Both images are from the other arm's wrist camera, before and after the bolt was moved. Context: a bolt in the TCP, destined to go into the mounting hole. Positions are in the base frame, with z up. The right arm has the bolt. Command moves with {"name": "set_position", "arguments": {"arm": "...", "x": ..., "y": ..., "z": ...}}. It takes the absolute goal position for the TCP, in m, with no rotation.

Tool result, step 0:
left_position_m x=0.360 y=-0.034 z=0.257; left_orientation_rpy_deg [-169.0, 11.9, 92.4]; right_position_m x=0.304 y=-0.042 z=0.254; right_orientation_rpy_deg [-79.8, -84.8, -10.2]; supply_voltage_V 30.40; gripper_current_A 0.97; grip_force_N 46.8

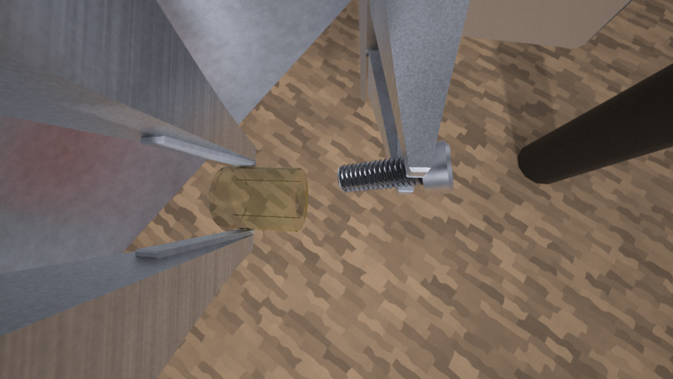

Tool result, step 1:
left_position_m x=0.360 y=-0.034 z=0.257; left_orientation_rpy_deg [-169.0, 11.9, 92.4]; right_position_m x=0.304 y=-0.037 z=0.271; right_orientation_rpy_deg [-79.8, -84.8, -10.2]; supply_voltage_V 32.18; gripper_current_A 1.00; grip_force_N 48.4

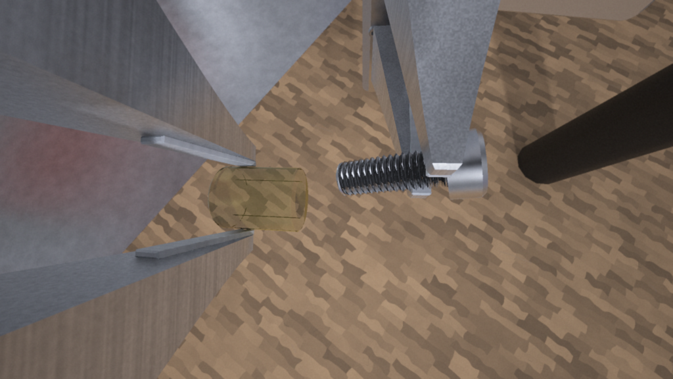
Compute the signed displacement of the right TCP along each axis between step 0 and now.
x=0.000 y=0.005 z=0.017

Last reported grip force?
48.4 N
